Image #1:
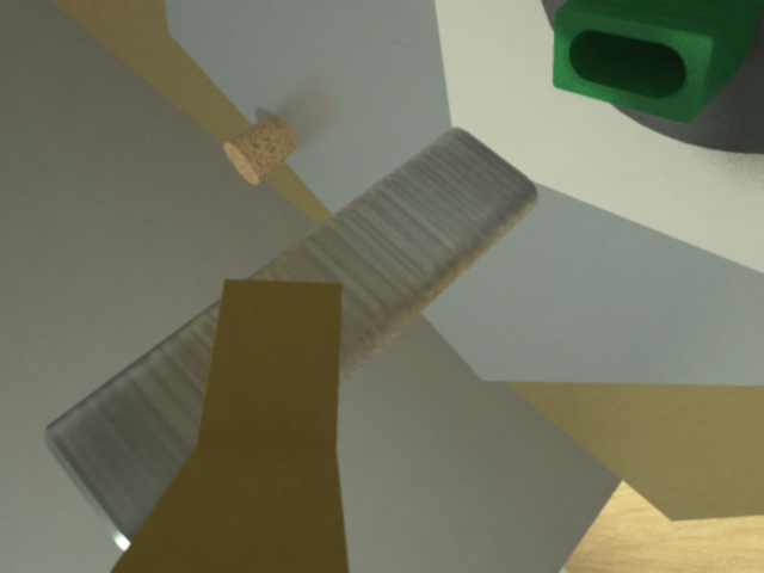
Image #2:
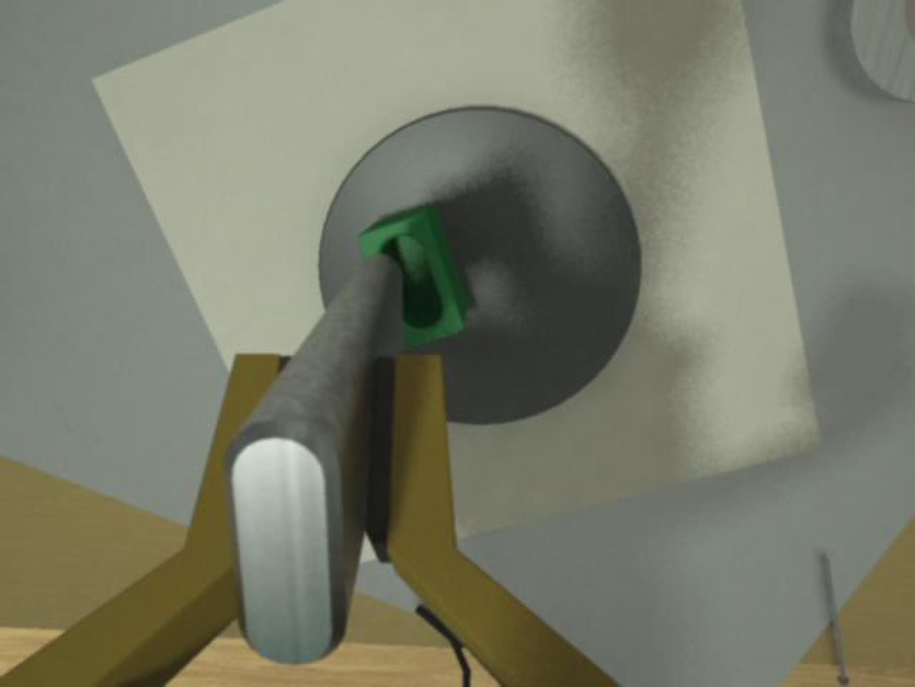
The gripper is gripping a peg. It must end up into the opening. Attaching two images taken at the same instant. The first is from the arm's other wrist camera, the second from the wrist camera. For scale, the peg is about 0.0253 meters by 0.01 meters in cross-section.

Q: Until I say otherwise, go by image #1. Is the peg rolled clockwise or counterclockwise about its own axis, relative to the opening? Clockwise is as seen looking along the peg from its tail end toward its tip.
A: Clockwise
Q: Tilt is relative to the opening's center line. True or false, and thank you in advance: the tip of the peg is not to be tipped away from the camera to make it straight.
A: True
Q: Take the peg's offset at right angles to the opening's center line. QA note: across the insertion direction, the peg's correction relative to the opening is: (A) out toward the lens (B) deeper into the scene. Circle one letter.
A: A
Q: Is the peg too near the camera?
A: No
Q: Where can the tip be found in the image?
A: [492, 166]
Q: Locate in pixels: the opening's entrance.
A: [620, 66]
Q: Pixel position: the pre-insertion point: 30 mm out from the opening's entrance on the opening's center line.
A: [546, 140]
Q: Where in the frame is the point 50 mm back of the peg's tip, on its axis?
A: [315, 312]
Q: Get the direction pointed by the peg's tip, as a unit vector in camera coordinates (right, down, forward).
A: [0.70, -0.60, 0.39]
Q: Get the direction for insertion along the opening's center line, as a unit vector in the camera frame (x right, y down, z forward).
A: [0.68, -0.66, 0.32]
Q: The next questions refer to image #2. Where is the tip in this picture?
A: [380, 308]
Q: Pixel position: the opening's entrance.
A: [411, 284]
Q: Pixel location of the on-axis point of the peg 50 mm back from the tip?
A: [350, 386]
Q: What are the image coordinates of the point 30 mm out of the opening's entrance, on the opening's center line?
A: [395, 312]
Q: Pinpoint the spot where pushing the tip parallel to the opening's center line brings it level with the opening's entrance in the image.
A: [406, 269]
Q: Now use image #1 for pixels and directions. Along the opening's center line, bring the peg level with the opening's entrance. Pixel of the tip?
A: [602, 62]
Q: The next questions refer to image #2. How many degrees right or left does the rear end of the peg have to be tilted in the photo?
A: 5° left.
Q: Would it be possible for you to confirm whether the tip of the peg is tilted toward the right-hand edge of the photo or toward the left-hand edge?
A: It is tilted toward the left-hand edge.
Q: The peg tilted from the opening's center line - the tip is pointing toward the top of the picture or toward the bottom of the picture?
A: Down
